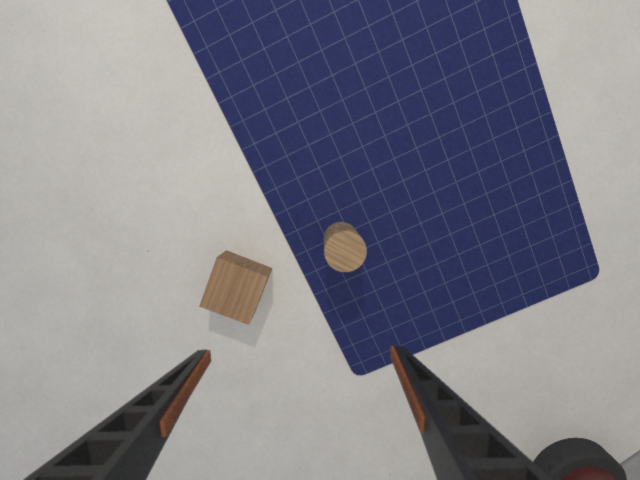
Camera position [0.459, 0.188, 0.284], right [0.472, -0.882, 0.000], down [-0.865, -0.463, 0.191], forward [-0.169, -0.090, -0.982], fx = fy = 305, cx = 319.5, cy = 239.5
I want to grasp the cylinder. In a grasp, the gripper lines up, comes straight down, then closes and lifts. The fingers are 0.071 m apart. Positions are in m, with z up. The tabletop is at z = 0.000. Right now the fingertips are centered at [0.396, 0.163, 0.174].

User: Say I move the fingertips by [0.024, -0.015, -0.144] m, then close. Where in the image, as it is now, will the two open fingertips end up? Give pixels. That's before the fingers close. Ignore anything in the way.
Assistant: [298, 244] and [381, 243]

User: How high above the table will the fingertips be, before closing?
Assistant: 0.029 m

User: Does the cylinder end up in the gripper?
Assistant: Yes.

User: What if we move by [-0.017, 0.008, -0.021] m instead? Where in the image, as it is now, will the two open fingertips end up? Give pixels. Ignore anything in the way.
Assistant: [195, 352] and [346, 349]

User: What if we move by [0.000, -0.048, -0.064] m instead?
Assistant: [319, 330] and [434, 328]

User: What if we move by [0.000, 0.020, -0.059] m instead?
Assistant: [215, 283] and [337, 281]

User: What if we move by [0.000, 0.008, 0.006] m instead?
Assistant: [184, 355] and [374, 351]
